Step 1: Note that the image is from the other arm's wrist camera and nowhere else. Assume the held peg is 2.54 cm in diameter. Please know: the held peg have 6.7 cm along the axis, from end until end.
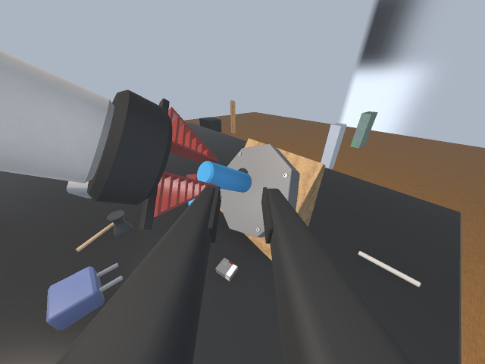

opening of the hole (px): (241, 177)
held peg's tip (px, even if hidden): (244, 182)
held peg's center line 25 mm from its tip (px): (231, 179)
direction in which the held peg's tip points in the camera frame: [0.62, 0.16, 0.77]
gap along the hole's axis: 2.1 mm
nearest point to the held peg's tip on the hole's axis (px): (240, 176)
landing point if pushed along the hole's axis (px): (245, 183)

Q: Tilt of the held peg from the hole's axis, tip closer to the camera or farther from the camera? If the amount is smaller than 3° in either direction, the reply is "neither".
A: farther

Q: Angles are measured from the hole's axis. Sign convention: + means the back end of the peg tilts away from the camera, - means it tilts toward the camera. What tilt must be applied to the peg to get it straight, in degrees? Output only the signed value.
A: +4.3

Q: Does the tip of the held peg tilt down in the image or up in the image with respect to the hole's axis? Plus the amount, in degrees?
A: 1.3° up

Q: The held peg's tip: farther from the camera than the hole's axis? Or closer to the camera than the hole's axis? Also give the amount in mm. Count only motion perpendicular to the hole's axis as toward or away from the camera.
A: 11.4 mm closer

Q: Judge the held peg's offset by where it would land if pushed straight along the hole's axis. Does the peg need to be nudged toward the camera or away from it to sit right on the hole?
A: Away from it
